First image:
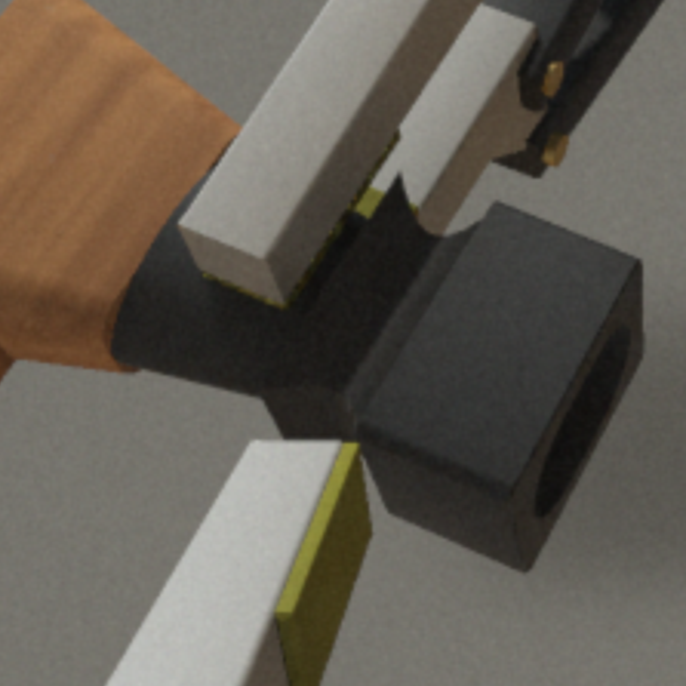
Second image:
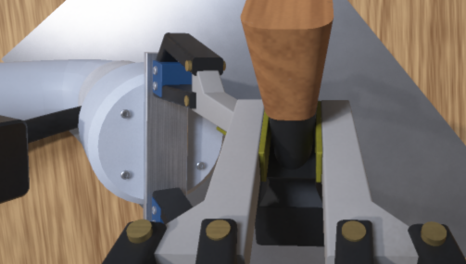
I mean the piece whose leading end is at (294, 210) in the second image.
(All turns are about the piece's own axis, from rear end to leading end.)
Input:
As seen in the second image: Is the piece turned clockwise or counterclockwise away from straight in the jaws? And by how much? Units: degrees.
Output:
clockwise, 1°
